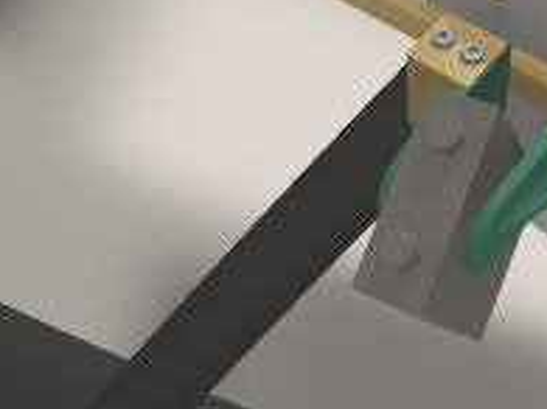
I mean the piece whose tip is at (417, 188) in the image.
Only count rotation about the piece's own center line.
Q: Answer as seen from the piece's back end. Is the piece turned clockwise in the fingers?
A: yes
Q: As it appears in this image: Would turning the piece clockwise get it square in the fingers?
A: yes
